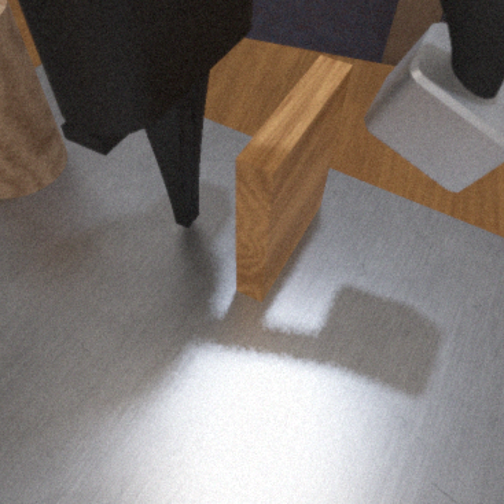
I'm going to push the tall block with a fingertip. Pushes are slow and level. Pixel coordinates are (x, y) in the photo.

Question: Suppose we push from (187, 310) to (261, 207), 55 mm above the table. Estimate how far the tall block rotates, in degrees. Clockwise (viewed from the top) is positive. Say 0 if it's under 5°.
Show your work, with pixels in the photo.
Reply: In the photo, it goes mostly up.
The center of mass is at (289, 187). Projected to the push's height, it's at (292, 162).
The push's line passes through the center of mass.
Pushing up, through the center of mass, slides it with almost no turn.
Answer: 0
